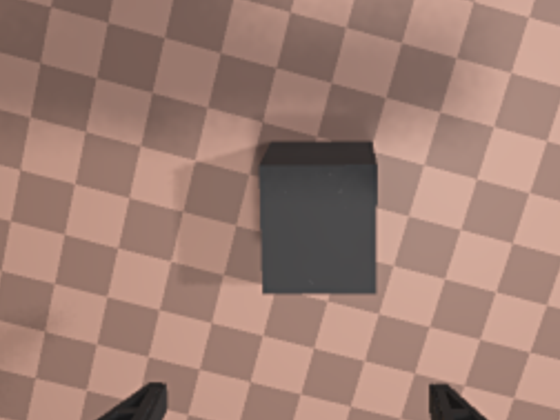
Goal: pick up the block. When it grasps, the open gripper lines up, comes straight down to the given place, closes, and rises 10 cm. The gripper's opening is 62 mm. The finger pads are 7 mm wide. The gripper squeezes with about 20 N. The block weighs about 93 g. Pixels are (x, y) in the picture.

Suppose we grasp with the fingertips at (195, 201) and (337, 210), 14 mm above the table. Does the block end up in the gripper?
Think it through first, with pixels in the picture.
Way in: a finger hits the block at (340, 227).
Answer: No.
